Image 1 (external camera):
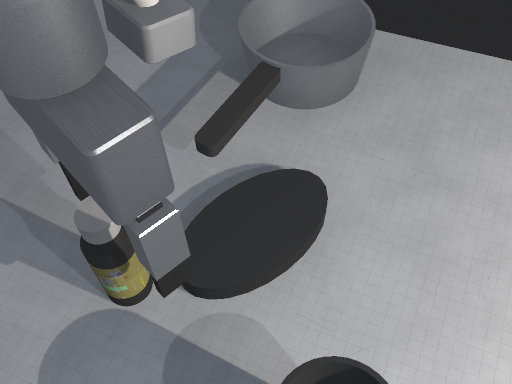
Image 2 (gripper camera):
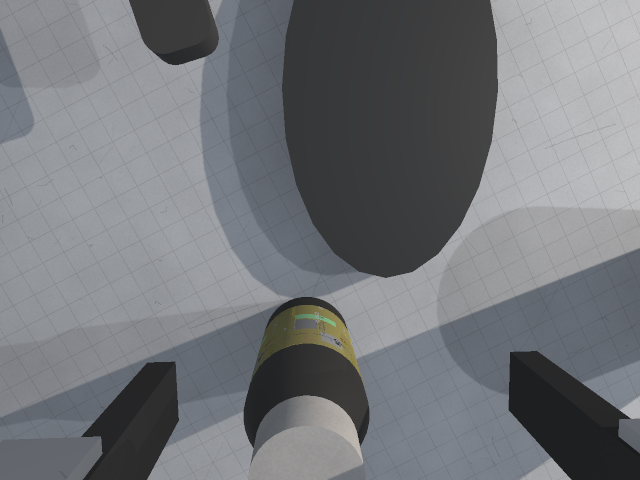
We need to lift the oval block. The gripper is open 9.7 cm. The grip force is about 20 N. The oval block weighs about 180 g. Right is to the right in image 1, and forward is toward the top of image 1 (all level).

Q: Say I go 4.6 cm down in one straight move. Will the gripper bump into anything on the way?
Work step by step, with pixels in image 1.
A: Path of the gripper's tip: (127, 237) to (141, 267)
Height above the table: 7.8 cm to 3.2 cm
Nothing is in the way.
Answer: No
